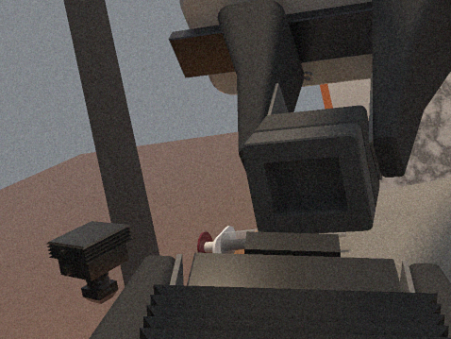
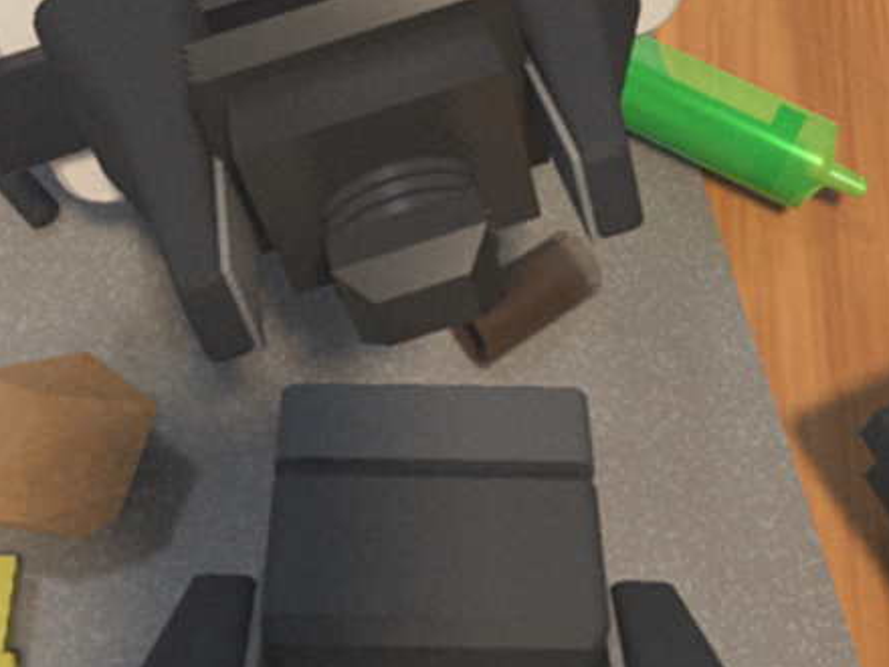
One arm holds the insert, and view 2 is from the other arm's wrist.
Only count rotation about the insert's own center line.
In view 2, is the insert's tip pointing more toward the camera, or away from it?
toward

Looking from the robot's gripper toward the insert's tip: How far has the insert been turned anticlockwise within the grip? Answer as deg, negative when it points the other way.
0
